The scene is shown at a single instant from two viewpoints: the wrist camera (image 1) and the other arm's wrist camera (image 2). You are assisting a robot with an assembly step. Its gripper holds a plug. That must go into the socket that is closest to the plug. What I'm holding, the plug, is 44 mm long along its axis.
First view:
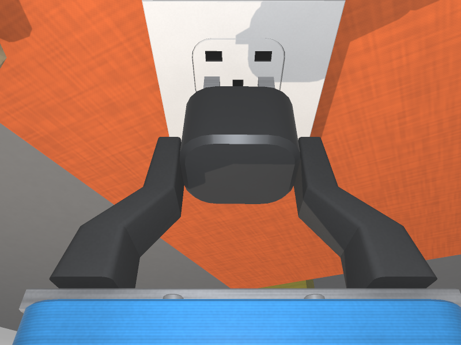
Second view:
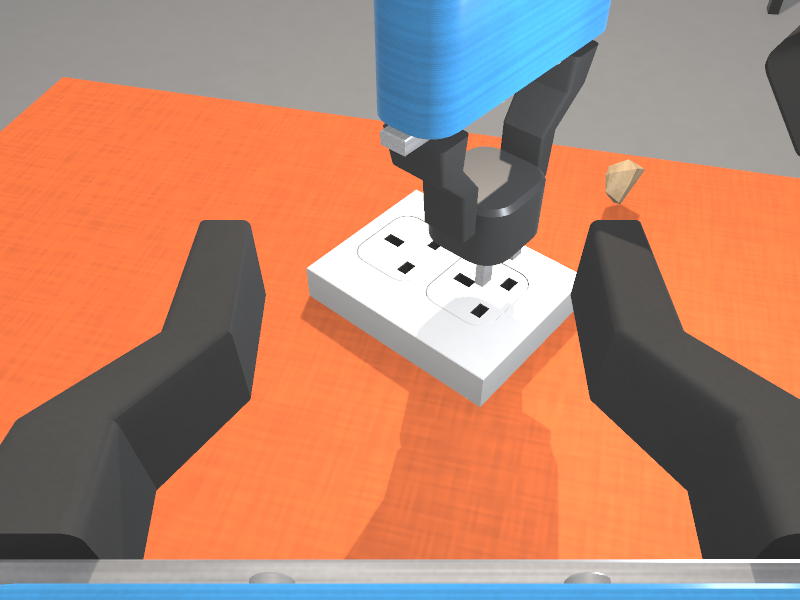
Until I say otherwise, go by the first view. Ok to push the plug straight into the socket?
Yes. It's lined up and straight, so push it straight in.

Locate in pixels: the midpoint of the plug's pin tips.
[238, 98]

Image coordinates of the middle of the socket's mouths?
[238, 74]

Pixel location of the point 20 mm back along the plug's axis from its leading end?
[238, 130]

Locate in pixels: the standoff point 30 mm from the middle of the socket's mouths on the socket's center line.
[238, 117]

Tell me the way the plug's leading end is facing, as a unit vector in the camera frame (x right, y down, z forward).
[0.01, -0.78, 0.62]

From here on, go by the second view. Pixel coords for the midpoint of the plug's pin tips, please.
[480, 259]

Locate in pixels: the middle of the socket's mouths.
[477, 287]

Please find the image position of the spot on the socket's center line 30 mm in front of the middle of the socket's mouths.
[482, 236]

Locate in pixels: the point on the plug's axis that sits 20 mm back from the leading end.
[483, 223]

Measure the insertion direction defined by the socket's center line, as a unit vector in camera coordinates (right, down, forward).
[0.00, 0.70, 0.71]

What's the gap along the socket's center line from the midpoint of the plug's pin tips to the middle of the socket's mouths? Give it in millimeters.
17.3 mm

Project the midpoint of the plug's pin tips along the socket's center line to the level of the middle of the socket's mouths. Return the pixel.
[477, 287]

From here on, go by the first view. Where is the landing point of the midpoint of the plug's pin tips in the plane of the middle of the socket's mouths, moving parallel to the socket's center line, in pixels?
[238, 74]
